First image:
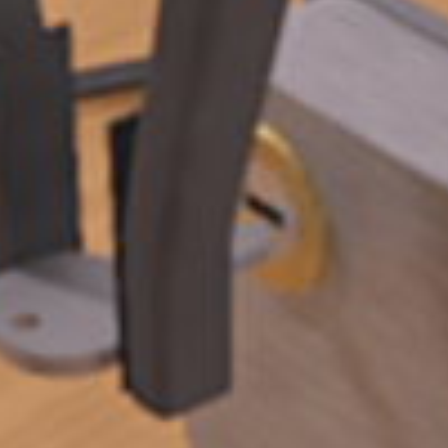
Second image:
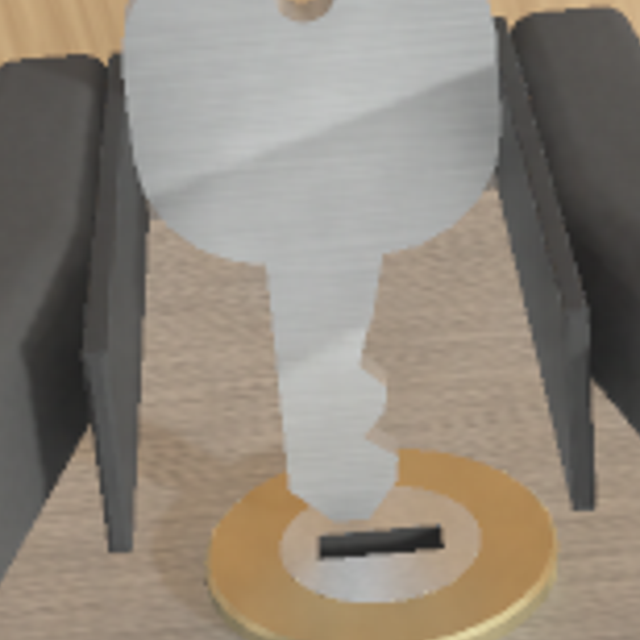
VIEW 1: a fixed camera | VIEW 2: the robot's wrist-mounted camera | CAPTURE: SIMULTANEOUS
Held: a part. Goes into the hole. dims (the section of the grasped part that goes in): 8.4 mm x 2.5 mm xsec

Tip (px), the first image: (266,234)
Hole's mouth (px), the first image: (264,210)
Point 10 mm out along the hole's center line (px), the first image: (208,234)
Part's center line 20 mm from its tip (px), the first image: (152,281)
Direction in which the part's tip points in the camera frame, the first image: [0.81, -0.30, 0.51]
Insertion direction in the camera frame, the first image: [0.81, -0.30, 0.51]
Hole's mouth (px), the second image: (380,542)
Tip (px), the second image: (350,510)
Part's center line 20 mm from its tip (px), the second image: (328,268)
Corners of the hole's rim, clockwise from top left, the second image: (316,536), (441,524), (444,549), (318,560)
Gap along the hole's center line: 1.3 mm
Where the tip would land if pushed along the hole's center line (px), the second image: (352,525)
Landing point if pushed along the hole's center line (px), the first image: (273,231)
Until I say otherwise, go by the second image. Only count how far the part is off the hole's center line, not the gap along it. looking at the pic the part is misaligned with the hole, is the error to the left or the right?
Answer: to the left
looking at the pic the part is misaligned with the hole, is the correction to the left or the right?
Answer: to the right
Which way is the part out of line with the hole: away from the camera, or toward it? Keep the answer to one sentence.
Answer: It is out of line away from the camera.
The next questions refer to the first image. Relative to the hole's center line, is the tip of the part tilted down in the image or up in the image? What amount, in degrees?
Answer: 0°
